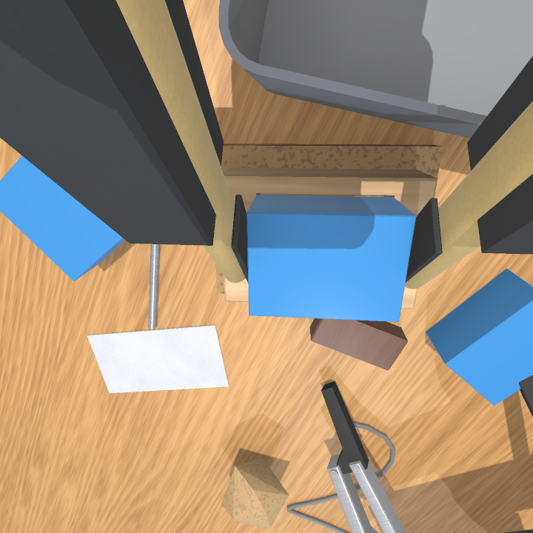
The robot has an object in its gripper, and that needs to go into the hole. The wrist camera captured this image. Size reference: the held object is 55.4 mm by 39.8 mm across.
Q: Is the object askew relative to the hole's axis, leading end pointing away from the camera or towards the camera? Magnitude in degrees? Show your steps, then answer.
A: Leading end at x=321, y=242
30 mm back along its center line: x=325, y=269
If it were straight, that would be at x=326, y=269
The difference has a component of 0.0 px towards the camera
At about 2.61 px/mm, that's 0.0 / 2.61 = 0.0 mm
Its rear end leans asin(0.0 / 30) = 0° that way
So: 0°
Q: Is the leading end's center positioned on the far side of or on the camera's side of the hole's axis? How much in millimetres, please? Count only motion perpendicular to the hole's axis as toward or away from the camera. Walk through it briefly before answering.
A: Leading end at x=321, y=242, hole at x=321, y=241
Gap along the axis ≈ 0.2 mm
Pushed straight in, it lands at x=321, y=241
Its miss has a component of 0.5 px away from the camera
Scale that way ≈ 2.2 px/mm
Offset = 0.5 / 2.2 = 0.2 mm
So: Far side, 0.2 mm
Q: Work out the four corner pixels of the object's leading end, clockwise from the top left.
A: x=256, y=194, x=393, y=196, x=381, y=286, x=257, y=281
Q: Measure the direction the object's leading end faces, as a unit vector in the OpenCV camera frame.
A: [0.09, -0.38, 0.92]
